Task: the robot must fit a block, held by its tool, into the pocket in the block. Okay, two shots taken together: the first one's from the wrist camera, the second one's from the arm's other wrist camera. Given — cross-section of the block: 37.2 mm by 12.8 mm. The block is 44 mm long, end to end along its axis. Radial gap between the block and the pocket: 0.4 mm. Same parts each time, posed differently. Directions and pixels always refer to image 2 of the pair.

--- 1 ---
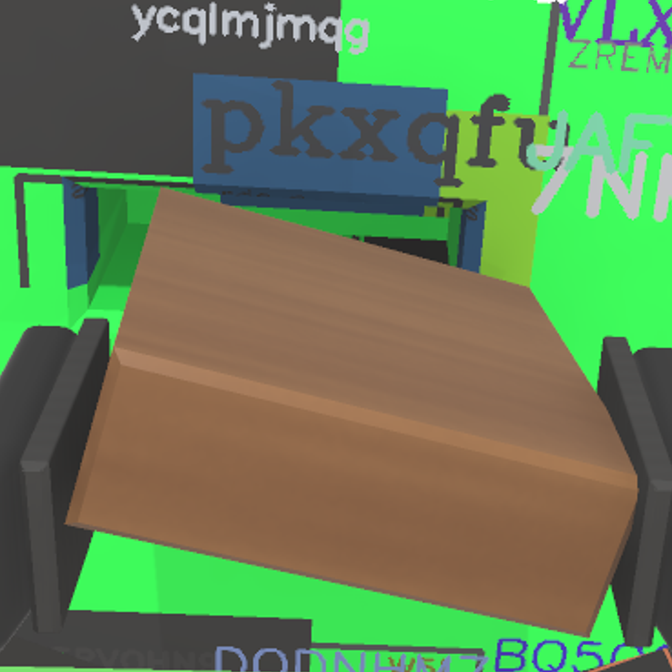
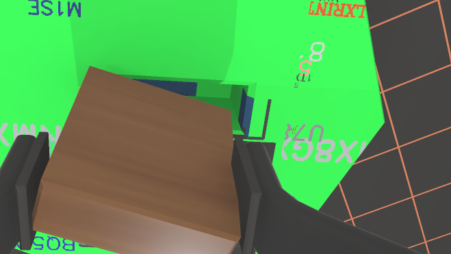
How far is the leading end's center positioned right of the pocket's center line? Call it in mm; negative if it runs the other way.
-5.7
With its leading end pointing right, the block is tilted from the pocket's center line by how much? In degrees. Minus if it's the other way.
+6
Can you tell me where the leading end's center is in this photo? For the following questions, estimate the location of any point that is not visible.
x=154, y=107
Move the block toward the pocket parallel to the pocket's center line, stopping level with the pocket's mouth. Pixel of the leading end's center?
x=154, y=101

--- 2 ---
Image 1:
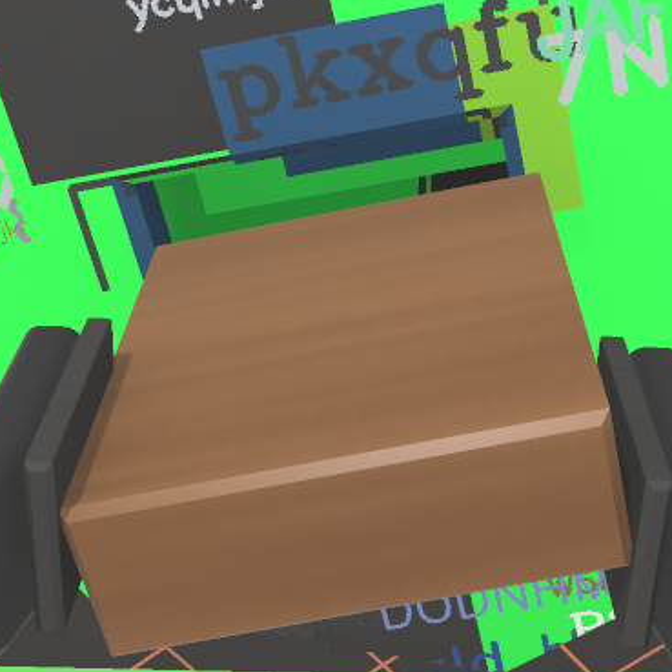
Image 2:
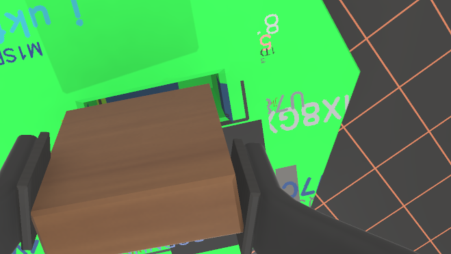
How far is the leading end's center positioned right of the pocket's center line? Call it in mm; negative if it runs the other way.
-3.8
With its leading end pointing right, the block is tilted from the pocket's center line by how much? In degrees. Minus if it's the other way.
+3
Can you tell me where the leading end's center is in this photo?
x=142, y=118
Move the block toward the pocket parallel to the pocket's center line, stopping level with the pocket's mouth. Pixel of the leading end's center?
x=141, y=106

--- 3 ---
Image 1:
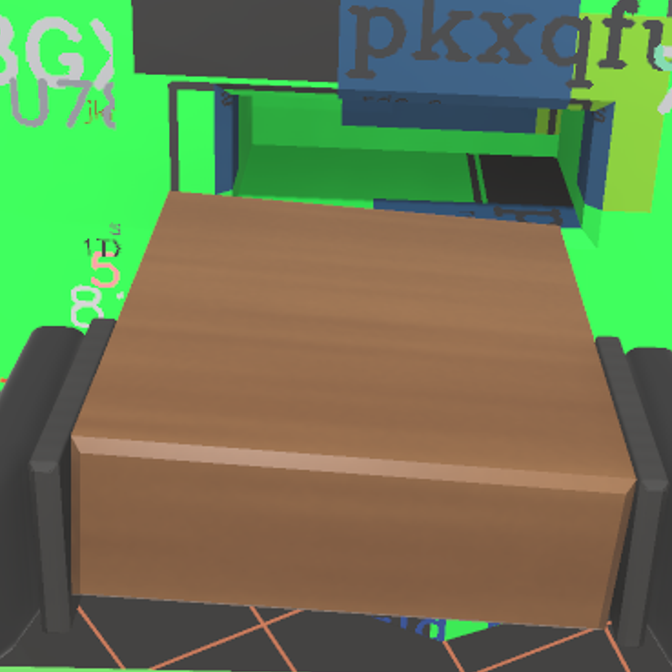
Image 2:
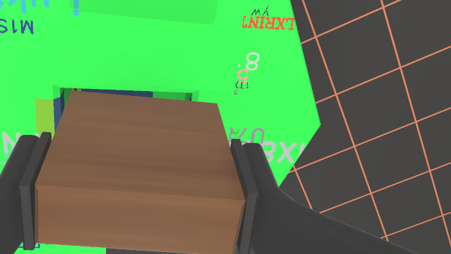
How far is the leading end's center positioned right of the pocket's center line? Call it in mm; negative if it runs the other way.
+4.8
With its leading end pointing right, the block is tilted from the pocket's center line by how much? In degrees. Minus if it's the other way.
0
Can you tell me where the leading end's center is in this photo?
x=142, y=118
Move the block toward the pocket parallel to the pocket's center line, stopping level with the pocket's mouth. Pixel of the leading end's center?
x=143, y=98
